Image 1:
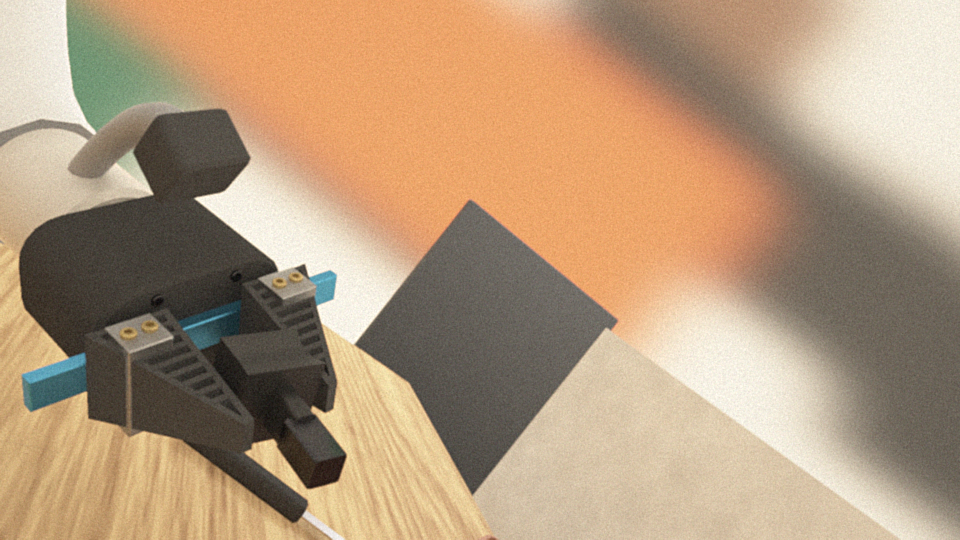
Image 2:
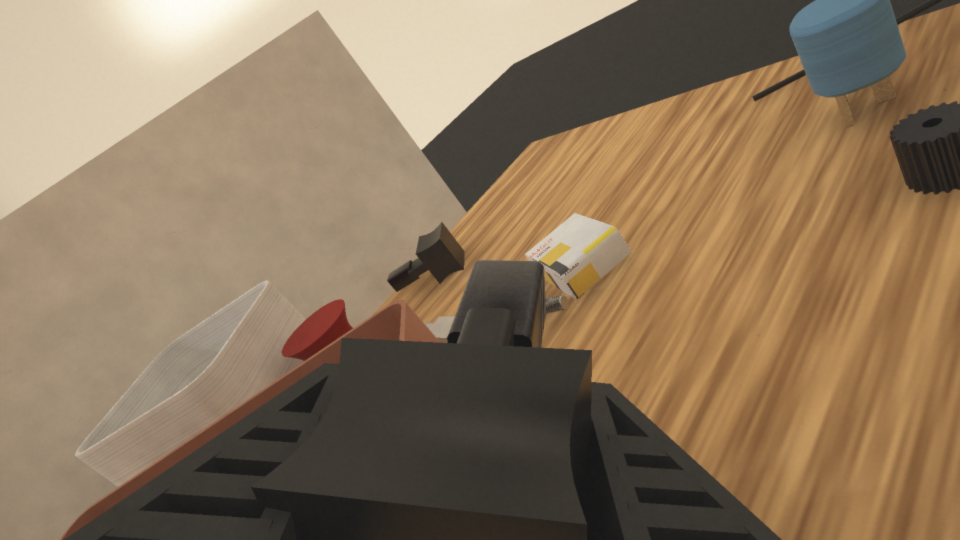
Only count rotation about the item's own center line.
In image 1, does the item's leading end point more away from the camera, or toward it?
Toward
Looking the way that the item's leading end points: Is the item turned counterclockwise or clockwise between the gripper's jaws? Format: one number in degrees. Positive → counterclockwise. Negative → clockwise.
9
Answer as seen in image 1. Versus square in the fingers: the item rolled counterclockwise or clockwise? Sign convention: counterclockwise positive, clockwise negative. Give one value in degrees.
-9
